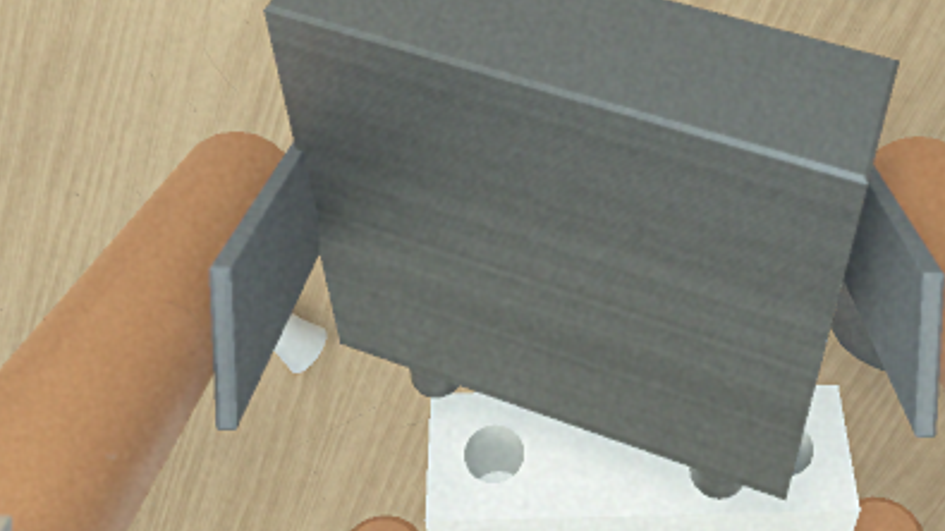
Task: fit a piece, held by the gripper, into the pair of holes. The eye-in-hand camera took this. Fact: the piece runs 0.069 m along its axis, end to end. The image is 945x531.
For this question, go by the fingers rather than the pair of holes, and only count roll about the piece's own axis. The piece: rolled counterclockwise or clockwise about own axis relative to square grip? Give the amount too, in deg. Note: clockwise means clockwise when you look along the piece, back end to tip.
clockwise, 20°
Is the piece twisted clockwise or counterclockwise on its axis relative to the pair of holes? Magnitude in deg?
clockwise, 22°
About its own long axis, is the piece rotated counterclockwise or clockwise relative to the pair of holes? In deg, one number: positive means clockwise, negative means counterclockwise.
22
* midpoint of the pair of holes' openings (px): (638, 450)
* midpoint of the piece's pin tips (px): (573, 423)
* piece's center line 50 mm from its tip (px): (575, 167)
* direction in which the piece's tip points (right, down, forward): [0.00, 0.71, 0.71]
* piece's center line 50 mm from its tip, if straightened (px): (575, 167)
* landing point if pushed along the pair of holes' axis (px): (573, 449)
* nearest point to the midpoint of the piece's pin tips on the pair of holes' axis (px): (640, 424)
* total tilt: 0°
